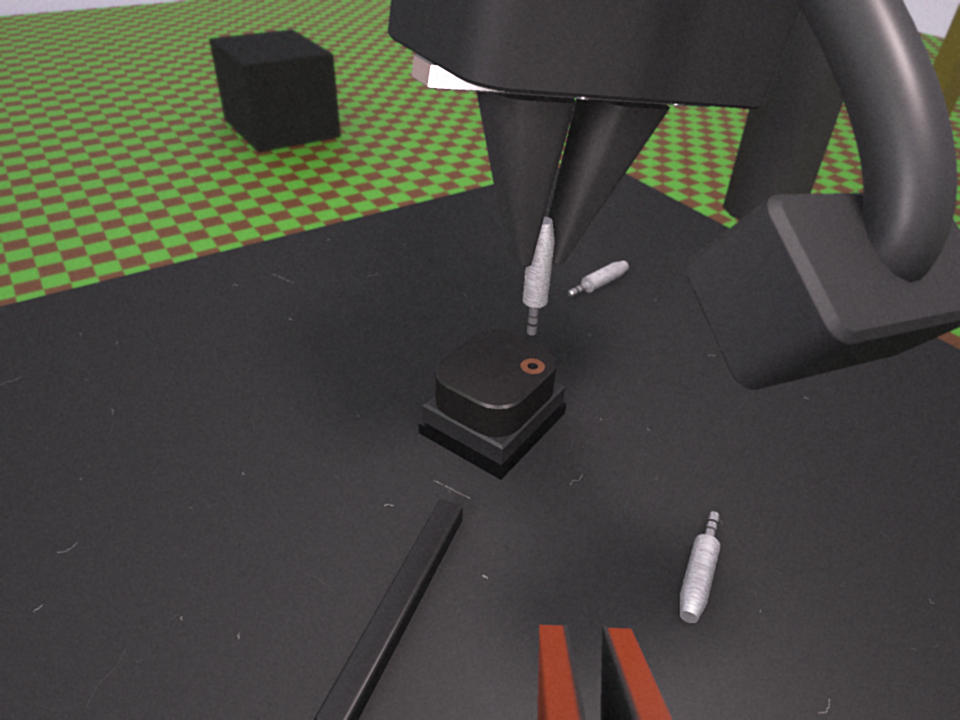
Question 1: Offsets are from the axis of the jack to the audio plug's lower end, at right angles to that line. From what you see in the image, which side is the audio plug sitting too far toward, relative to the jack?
The left
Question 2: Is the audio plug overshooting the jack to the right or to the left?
left
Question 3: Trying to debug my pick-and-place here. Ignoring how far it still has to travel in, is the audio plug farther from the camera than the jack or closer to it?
Closer
